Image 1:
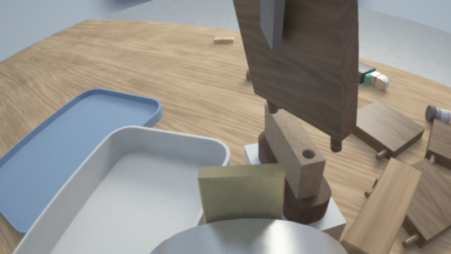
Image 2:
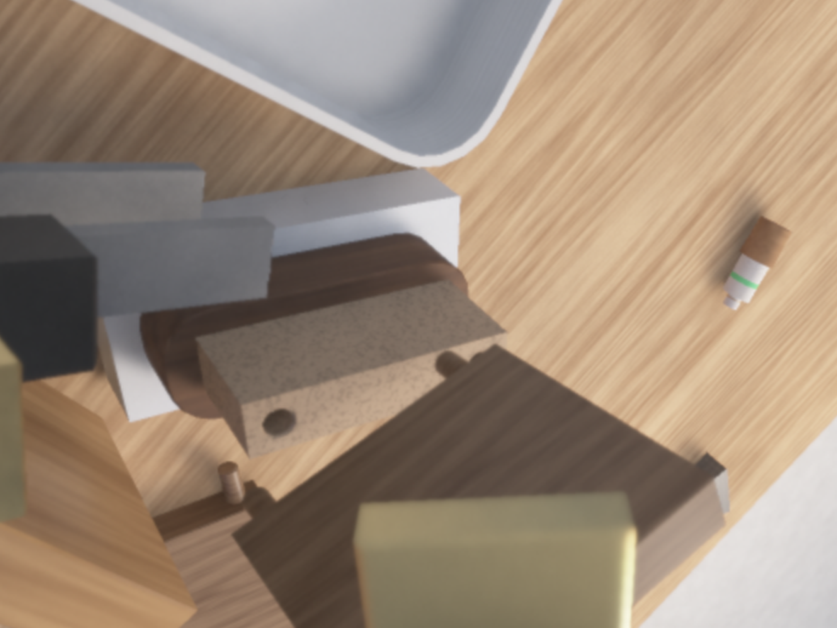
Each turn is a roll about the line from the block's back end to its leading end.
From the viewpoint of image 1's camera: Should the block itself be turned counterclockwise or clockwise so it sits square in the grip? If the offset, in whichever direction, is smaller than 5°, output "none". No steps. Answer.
clockwise
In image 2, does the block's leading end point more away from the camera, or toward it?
away
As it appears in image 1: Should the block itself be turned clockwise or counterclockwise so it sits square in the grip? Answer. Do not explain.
clockwise
